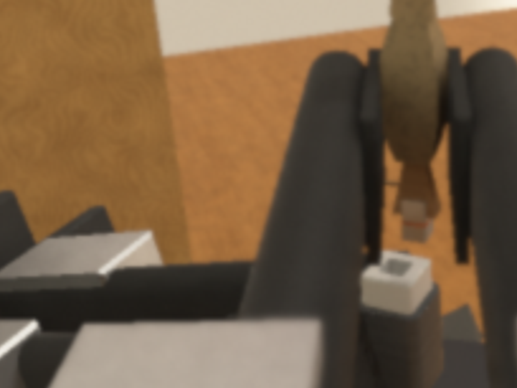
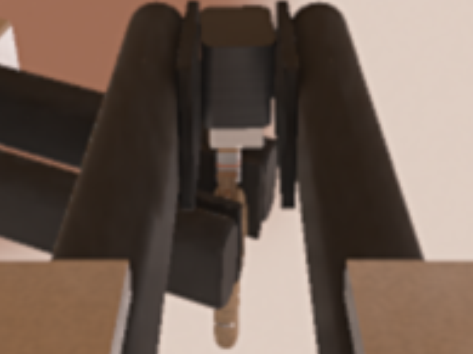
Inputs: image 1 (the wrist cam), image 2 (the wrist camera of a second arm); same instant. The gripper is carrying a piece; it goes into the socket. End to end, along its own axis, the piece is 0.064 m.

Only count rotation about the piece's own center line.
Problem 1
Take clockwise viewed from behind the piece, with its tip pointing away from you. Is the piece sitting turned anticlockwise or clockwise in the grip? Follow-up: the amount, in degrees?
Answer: clockwise, 17.9°
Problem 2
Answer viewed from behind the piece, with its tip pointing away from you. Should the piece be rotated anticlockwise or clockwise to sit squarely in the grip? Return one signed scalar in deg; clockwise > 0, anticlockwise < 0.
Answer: -17.9
